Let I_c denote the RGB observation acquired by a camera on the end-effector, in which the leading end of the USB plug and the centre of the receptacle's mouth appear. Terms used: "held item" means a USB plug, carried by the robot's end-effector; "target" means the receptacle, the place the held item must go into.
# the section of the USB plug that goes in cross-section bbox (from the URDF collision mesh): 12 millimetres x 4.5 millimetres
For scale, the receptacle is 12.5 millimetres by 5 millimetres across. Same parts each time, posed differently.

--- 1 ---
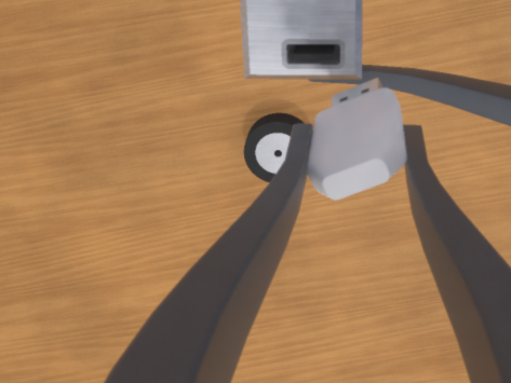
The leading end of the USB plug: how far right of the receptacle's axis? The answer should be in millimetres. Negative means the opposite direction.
+11
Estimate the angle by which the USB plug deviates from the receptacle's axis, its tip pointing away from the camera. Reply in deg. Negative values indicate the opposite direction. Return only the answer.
0.0
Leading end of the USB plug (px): [358, 94]

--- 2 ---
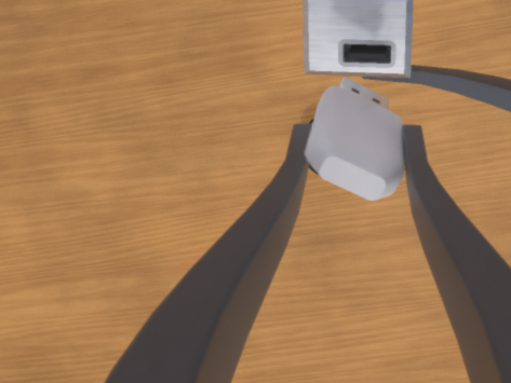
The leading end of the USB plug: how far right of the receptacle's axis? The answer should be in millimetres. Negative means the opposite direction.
+1
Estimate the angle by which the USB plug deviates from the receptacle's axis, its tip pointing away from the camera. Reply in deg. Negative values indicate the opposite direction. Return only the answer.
+0.4
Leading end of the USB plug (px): [362, 95]

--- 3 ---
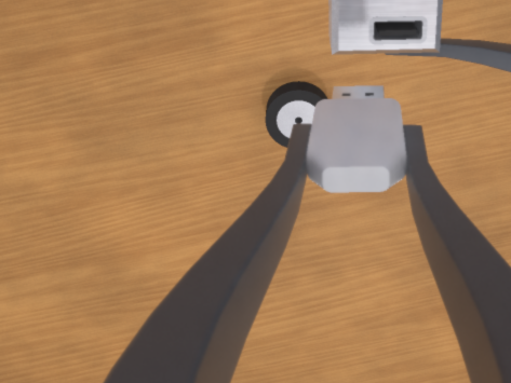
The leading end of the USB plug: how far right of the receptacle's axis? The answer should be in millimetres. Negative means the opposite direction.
-14
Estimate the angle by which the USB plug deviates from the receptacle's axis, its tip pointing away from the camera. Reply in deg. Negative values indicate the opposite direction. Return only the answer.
+4.7
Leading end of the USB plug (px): [358, 94]

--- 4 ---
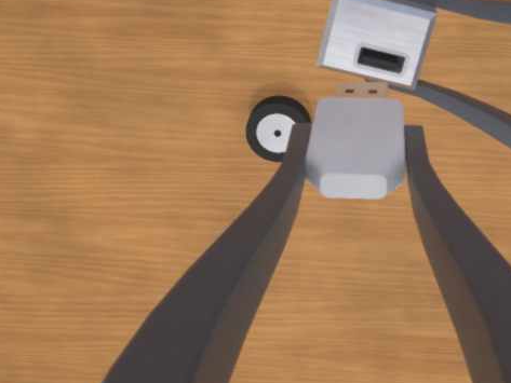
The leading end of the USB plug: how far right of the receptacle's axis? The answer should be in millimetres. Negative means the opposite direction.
-5
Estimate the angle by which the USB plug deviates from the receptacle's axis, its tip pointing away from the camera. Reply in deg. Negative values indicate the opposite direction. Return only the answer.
-3.5
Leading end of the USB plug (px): [362, 89]
